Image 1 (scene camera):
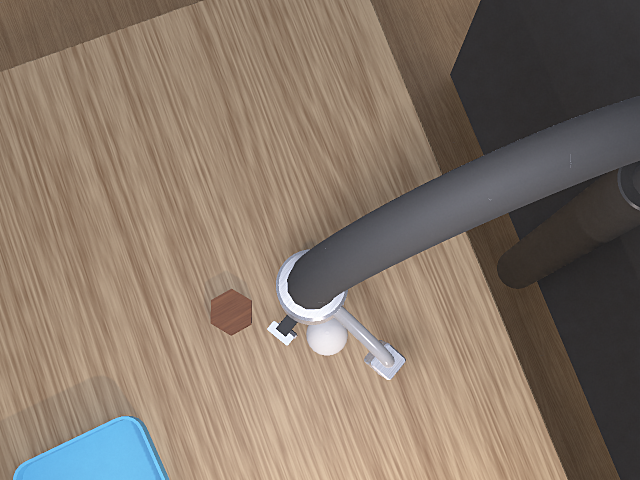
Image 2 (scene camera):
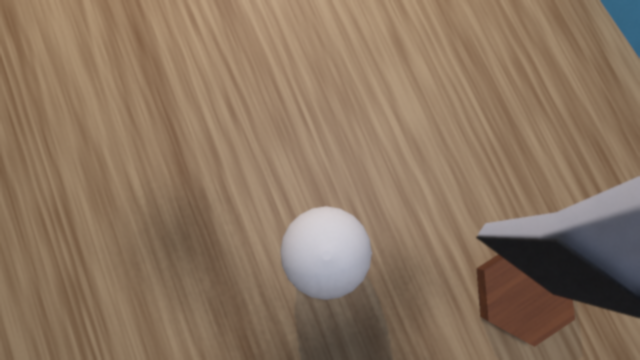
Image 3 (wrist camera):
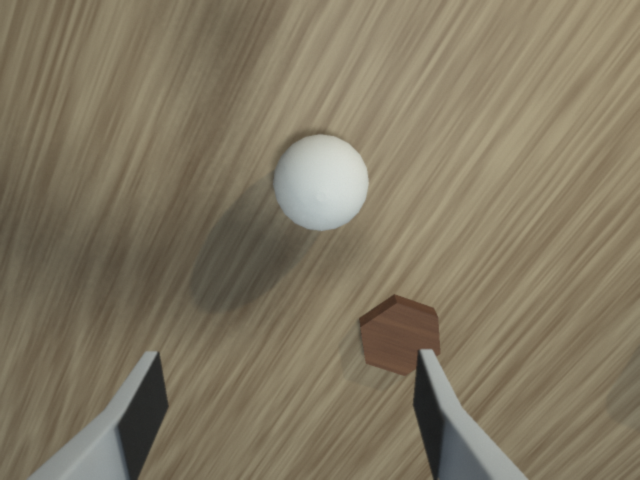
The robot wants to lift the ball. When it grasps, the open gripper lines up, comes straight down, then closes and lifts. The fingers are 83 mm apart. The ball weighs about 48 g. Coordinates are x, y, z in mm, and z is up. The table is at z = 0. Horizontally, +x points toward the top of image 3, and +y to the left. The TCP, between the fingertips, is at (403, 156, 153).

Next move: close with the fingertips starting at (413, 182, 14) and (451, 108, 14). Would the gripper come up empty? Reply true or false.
false
